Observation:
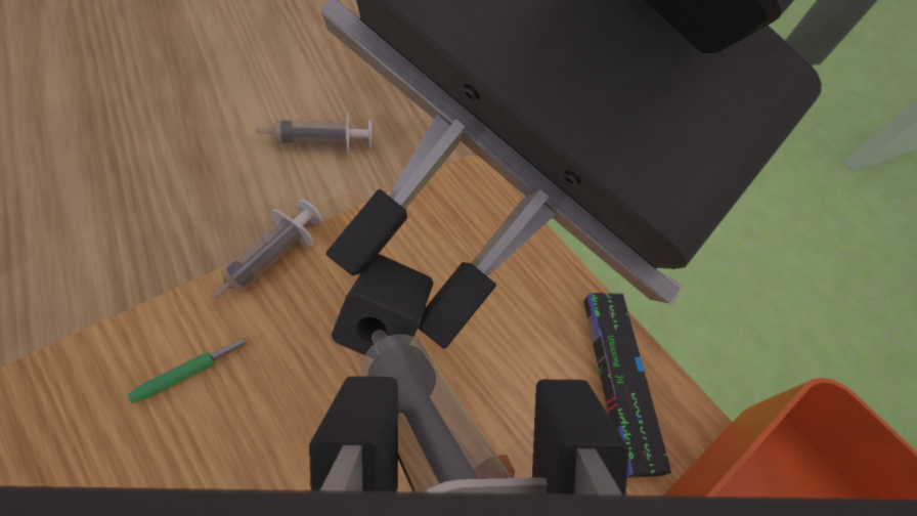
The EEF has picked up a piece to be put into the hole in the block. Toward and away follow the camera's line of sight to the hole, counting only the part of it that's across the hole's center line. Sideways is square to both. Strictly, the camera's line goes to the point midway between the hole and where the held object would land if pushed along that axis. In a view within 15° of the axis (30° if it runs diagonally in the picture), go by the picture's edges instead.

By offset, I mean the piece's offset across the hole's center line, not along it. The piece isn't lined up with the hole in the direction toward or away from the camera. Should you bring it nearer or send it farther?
Farther
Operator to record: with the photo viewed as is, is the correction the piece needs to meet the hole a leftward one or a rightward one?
Leftward
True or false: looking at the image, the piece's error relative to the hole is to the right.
True
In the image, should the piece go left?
Yes
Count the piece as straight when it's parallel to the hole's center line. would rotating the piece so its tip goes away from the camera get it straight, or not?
no
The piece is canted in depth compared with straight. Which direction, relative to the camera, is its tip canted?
Away from the camera
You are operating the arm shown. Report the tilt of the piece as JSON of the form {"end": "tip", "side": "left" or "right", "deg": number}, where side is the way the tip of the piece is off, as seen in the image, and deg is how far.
{"end": "tip", "side": "left", "deg": 28}
